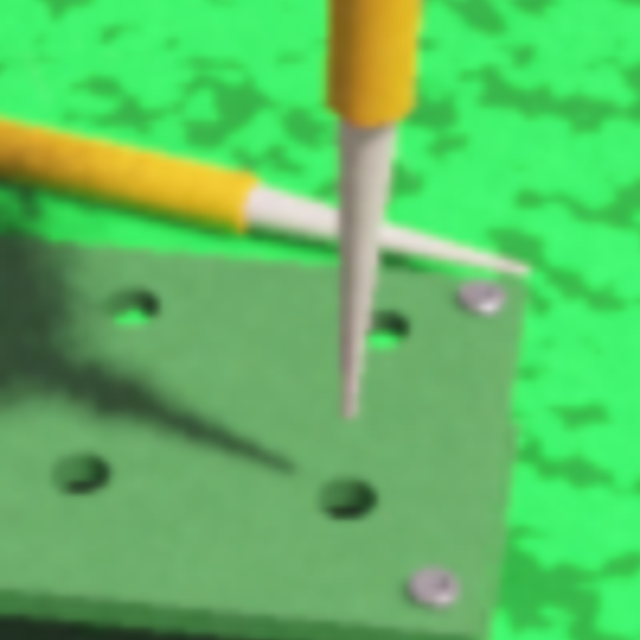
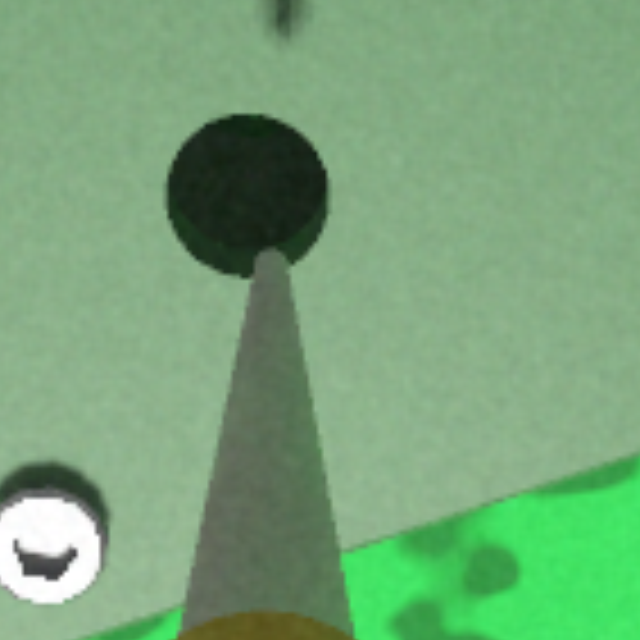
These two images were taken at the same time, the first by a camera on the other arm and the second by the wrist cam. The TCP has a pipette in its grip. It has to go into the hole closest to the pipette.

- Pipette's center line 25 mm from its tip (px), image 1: [358, 245]
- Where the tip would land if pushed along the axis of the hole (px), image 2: [272, 185]
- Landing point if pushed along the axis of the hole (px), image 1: [347, 492]
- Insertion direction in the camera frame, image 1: [0.01, 0.72, 0.69]
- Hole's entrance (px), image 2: [247, 196]
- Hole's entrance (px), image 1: [346, 499]
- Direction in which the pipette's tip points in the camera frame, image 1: [-0.04, 0.70, 0.71]
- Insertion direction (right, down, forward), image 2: [-0.01, -0.49, 0.87]
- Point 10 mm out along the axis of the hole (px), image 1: [346, 435]
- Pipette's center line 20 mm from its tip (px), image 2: [269, 448]
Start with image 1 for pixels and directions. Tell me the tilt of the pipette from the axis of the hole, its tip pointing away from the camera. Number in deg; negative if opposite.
1.2
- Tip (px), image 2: [271, 264]
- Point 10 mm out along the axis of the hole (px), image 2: [245, 262]
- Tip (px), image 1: [347, 415]
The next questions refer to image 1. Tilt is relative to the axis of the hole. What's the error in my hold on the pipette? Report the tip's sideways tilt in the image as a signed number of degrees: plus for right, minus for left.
-2.4°
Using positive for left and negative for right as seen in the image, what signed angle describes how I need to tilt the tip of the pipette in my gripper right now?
-2.4°
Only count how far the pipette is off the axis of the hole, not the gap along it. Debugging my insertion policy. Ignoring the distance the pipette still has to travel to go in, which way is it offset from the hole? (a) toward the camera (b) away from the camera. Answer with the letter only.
b
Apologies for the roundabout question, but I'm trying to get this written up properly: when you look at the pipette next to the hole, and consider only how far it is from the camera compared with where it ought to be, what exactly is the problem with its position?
It's too far from the camera
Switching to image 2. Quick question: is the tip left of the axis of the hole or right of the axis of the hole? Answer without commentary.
Right
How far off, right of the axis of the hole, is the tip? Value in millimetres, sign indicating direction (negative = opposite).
1.1
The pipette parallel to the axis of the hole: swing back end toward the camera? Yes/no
Yes
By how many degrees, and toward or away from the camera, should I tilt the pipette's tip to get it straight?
2.7 degrees, away from the camera.
